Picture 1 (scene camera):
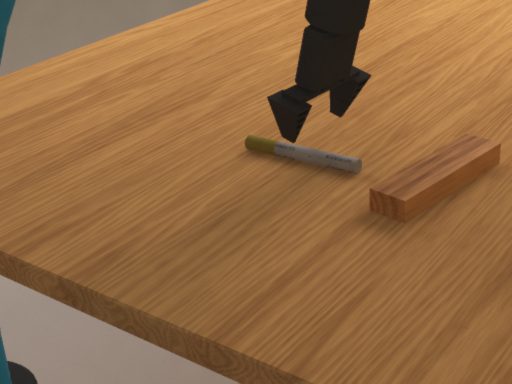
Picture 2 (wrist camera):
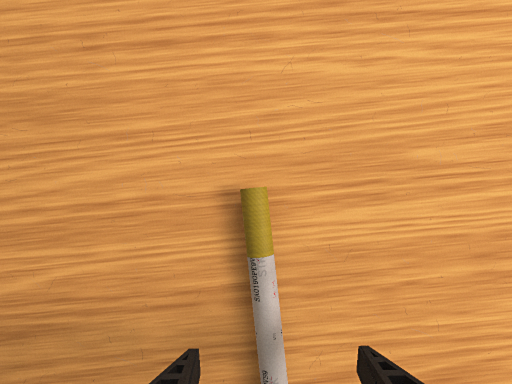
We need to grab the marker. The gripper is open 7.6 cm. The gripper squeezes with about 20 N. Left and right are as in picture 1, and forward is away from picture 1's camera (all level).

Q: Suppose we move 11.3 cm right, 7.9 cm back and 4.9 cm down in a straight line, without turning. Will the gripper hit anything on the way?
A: Yes
